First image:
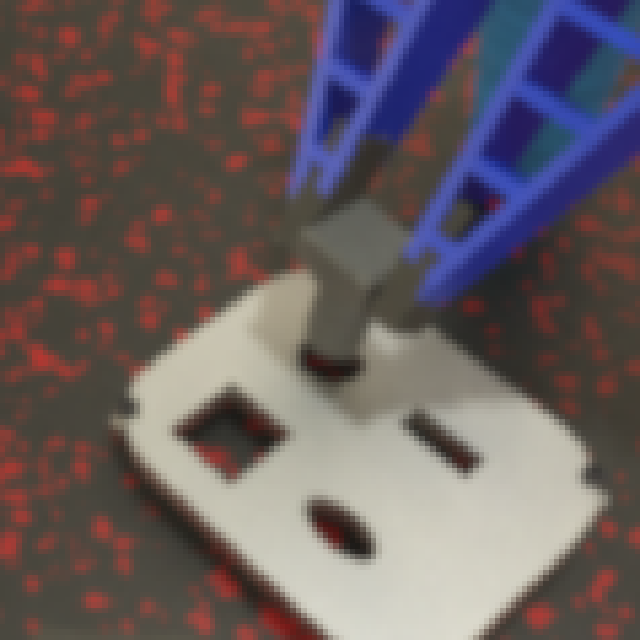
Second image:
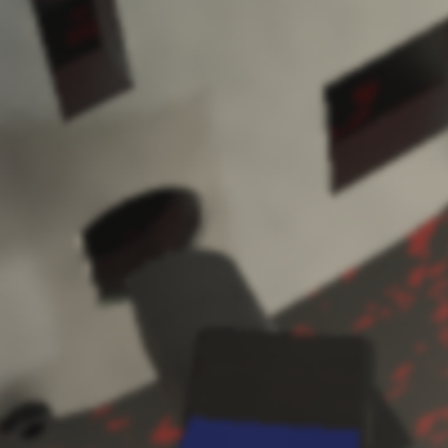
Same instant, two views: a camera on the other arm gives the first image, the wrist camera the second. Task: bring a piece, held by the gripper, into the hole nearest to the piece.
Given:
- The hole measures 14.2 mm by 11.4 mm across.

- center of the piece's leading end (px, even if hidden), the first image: (333, 337)
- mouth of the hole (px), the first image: (332, 355)
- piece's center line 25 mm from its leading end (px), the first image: (363, 250)
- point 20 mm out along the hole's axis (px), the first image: (341, 290)
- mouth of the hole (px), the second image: (135, 248)
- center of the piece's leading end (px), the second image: (170, 295)
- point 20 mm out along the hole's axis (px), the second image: (257, 417)
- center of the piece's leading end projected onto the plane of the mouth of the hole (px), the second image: (137, 249)
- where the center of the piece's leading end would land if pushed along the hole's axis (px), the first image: (330, 354)
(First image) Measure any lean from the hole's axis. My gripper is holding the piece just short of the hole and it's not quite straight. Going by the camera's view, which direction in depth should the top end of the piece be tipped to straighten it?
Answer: Toward the camera
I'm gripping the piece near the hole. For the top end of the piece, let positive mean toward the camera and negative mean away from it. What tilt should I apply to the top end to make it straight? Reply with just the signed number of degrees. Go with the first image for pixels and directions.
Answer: 3
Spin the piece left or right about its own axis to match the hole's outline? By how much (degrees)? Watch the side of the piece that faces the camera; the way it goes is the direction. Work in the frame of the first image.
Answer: right, 2°
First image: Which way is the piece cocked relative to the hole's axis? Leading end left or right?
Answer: left
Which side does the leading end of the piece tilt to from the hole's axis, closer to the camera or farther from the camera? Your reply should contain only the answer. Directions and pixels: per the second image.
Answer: farther
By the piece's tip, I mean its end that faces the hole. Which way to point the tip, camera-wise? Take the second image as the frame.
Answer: Toward the camera.
